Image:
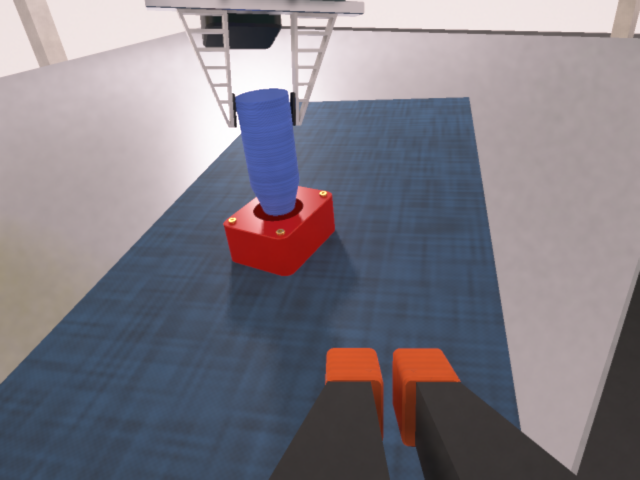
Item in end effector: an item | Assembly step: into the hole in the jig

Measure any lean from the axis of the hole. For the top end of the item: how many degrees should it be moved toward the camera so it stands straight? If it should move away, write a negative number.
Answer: +2°
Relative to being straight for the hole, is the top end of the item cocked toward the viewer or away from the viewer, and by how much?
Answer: Away from the viewer, 2°
